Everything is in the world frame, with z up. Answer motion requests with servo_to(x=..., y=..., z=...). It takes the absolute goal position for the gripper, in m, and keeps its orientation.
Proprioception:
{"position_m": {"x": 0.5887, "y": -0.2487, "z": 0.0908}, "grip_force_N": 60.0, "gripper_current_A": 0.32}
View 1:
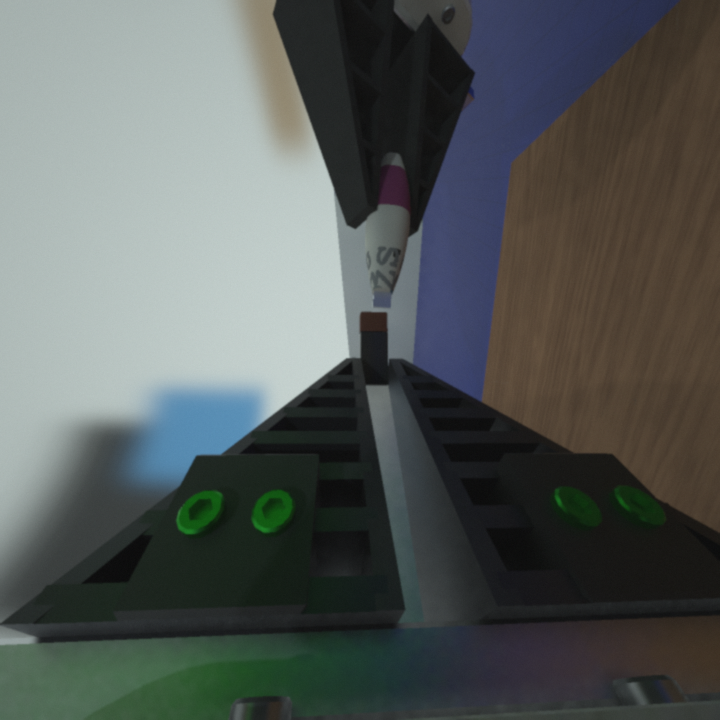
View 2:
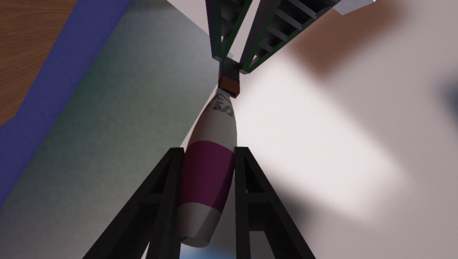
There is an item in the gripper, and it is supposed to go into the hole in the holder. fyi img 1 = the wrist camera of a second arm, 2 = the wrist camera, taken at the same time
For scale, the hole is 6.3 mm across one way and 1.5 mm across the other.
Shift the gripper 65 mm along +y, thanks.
servo_to(x=0.5887, y=-0.1837, z=0.0908)
